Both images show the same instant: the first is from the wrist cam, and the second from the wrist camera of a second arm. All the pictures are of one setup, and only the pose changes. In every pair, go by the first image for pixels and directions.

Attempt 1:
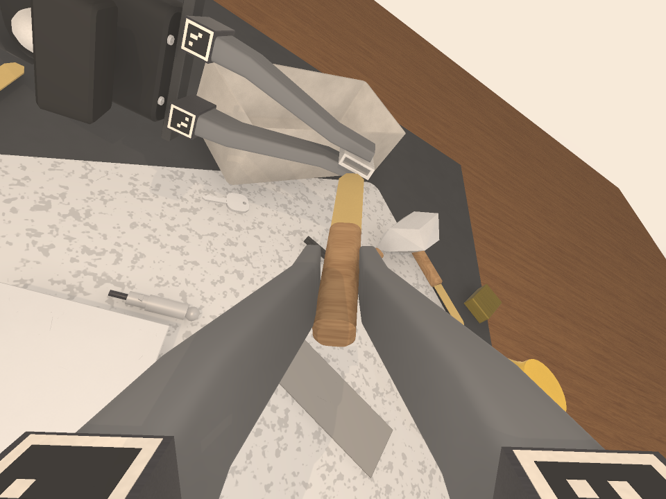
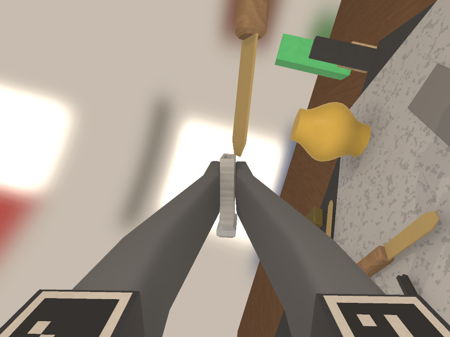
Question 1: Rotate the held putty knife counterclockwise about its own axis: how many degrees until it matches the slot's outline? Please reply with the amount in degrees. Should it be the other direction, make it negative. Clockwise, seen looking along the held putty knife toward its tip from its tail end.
-29
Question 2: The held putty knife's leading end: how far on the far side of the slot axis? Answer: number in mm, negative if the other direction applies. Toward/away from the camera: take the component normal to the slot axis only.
+4.2
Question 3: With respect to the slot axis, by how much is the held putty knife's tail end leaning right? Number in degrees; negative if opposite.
-3
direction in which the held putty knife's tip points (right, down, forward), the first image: [0.09, -0.62, 0.78]
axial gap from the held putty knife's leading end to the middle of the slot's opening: 0.3 mm

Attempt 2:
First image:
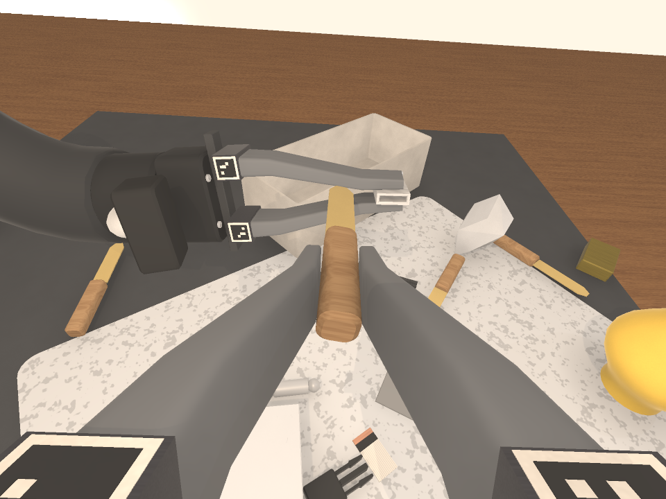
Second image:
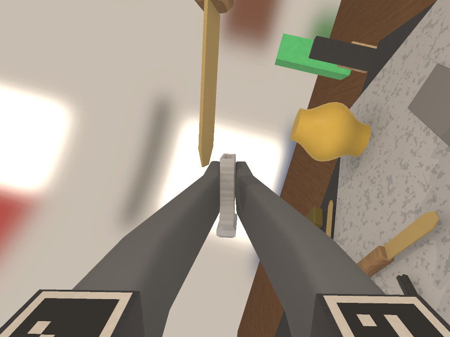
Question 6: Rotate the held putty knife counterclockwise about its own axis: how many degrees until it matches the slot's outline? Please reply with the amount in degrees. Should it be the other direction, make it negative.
+11
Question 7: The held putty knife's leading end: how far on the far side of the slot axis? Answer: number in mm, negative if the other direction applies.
-15.6
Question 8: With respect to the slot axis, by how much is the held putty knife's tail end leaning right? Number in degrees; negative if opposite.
-1
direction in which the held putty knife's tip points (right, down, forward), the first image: [0.03, -0.54, 0.84]
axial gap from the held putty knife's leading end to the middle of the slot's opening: 0.2 mm
